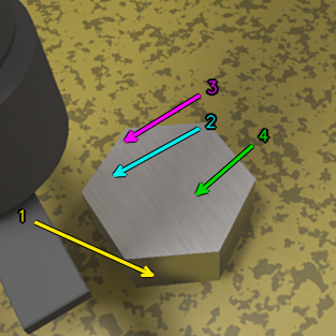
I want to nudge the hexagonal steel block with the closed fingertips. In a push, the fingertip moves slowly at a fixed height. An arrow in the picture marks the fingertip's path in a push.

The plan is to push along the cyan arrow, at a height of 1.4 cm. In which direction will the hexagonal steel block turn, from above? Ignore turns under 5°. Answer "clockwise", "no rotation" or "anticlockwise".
anticlockwise

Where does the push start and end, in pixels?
From (198, 129) to (115, 174)
